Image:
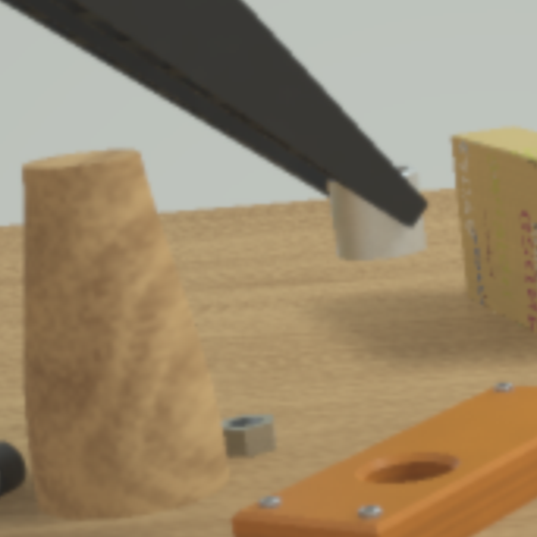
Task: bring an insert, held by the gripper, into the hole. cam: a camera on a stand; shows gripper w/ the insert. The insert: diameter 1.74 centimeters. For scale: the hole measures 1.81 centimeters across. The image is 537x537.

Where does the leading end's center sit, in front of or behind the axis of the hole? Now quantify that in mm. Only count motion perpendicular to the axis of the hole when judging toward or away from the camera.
Unclear from this view: somewhere between 7.0 mm in front and 3.0 mm behind. I'd look again from closer, or from another side.
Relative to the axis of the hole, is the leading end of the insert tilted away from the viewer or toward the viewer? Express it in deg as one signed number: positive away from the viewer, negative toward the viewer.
0
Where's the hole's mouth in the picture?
(407, 467)
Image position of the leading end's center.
(381, 251)
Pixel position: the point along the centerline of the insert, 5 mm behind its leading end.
(378, 225)
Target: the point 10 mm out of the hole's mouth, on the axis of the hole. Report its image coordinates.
(402, 419)
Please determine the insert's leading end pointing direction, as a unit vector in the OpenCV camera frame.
[0.10, 0.95, 0.30]
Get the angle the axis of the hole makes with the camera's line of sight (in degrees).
74°
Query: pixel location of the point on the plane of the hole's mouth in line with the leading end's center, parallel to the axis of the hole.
(407, 467)
